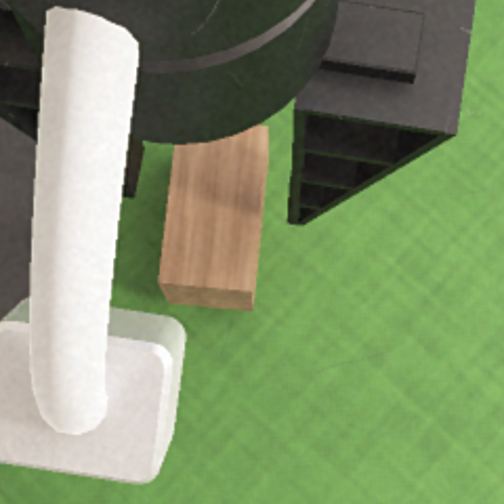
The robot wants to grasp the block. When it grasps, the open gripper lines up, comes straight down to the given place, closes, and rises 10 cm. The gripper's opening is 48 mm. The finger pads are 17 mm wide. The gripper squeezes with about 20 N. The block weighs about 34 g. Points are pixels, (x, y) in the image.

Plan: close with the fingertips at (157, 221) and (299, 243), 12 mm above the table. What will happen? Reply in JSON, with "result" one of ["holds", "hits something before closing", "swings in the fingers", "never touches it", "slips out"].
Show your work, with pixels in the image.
Way in: clear.
The fingers overlap it by 24 mm from their tips.
Width at the pads: 29 mm
Once gripped, the pads press on it head-on.
Weight: about 34 g
Center of mass: (216, 217), 3 mm horizontally from the middle of where it's gripped
The pads can hold that.
Answer: {"result": "holds"}
